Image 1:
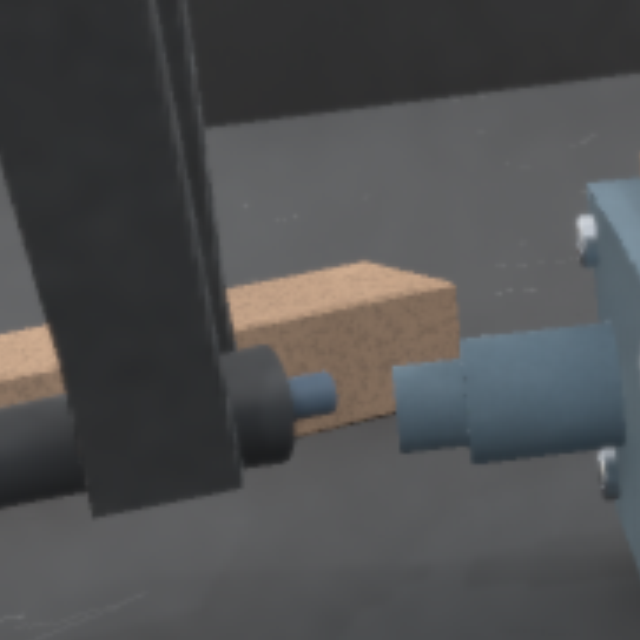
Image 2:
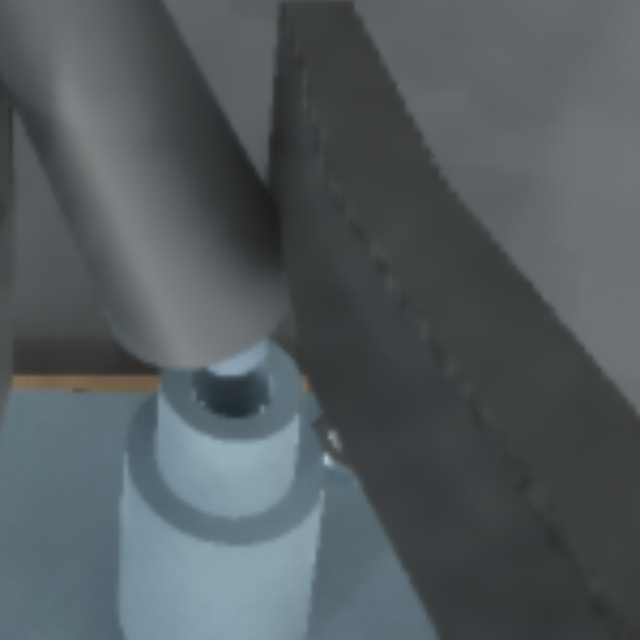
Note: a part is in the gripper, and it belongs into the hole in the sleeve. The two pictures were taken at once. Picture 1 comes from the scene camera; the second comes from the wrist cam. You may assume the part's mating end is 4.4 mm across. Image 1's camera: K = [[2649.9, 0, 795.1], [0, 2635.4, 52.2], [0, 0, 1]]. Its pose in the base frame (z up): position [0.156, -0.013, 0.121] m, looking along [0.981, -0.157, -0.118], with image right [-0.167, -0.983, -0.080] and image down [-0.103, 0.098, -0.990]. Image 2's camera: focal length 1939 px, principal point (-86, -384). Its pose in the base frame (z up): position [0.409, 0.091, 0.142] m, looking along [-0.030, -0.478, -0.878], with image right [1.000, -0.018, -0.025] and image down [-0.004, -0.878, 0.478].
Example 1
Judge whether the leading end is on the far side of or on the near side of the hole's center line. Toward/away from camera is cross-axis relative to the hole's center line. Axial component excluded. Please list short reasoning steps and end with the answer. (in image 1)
Image 1: leading end at (329, 392), hole at (396, 410)
Image 2: leading end at (234, 346), hole at (231, 382)
Let g be the gap along the axis, d the offset away from image 1's camera, and s the offset downward in image 1
s ≈ -2.6 mm
In image 1 it looks 6.5 mm out along the axis: 1.0 g = 6.5
In image 2 it looks 0.0 mm across the axis (right is positive): 0.91 d - 0.41 s = 0.0
Solving: g = 6.5 mm, d = -1.2 mm
Answer: near side

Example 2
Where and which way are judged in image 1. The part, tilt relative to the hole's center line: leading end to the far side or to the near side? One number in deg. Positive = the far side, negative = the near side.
22

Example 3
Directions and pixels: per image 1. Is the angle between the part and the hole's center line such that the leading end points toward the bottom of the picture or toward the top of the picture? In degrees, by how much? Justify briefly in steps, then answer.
Leading end at (329, 392)
30 mm back along its center line: (36, 450)
If it were straight, that would be at (27, 427)
The difference has a component of 24.3 px toward the bottom of the picture
At about 10.19 px/mm, that's 24.3 / 10.19 = 2.4 mm
Its tail end leans asin(2.4 / 30) = 5° that way, so its leading end points toward the top of the picture
Answer: 5° up

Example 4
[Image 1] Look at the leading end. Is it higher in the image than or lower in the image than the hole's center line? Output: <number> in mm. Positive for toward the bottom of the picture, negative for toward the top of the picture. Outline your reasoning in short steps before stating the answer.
Leading end at (329, 392), hole at (396, 410)
Gap along the axis ≈ 6.5 mm
Pushed straight in, it lands at (393, 384)
Its miss has a component of 25.6 px toward the top of the picture
Scale that way ≈ 9.76 px/mm
Offset = 25.6 / 9.76 = 2.6 mm
Answer: -2.6

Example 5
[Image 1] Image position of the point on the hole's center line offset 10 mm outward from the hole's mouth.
(297, 421)

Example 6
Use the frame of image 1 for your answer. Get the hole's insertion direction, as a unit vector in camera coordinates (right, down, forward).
[0.98, -0.10, 0.16]

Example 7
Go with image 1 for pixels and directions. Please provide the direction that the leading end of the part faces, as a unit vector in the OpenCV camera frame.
[0.85, -0.12, 0.51]

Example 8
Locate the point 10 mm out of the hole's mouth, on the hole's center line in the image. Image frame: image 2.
(241, 270)

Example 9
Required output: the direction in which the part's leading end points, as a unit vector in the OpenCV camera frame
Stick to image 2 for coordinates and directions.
[0.39, 0.81, 0.44]

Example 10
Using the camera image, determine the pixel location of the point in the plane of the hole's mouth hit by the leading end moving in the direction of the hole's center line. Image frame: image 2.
(228, 419)

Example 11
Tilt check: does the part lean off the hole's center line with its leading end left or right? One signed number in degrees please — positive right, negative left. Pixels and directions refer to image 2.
22

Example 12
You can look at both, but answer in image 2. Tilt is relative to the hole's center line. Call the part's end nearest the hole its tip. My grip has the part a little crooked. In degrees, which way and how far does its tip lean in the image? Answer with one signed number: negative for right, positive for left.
-22°
